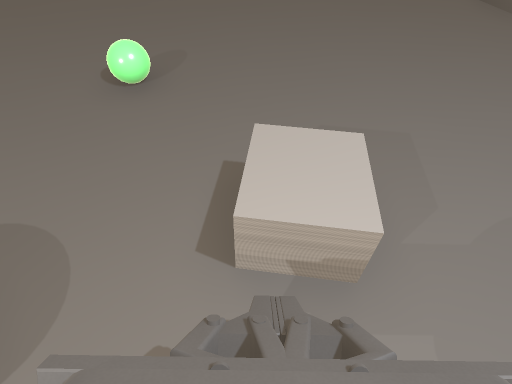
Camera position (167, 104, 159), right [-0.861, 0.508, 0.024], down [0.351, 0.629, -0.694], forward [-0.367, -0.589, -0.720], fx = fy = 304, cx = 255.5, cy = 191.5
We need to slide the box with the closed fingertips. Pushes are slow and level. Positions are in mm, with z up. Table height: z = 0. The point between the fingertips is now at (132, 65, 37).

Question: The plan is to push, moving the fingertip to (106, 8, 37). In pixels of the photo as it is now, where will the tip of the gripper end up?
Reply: (258, 197)

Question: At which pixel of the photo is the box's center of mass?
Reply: (302, 197)

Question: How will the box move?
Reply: It slides, and turns clockwise by about 20° (seen from above).
